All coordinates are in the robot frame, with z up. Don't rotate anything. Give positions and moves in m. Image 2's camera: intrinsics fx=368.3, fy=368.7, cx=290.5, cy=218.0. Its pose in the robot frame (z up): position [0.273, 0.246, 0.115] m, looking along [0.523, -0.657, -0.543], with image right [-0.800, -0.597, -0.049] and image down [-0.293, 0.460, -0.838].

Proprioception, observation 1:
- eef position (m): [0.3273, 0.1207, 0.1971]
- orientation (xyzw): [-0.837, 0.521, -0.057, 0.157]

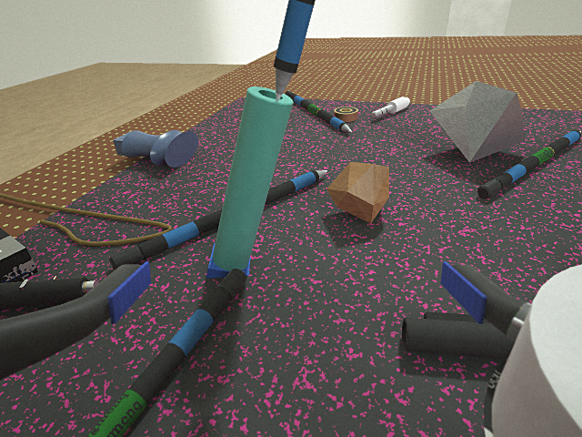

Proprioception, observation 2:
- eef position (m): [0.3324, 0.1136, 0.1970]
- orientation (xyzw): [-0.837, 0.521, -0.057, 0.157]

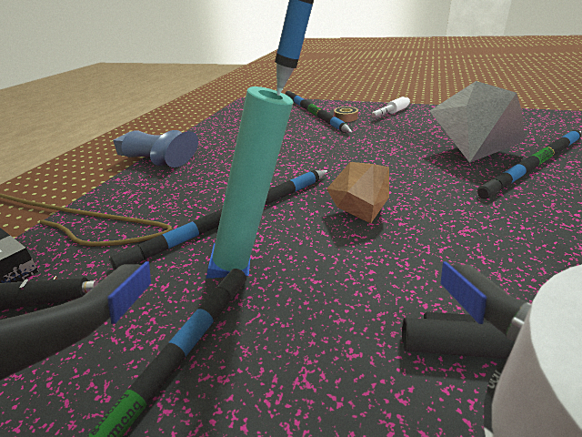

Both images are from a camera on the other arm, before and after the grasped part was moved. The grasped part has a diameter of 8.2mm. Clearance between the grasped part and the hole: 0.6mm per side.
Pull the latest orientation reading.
[-0.837, 0.521, -0.057, 0.157]
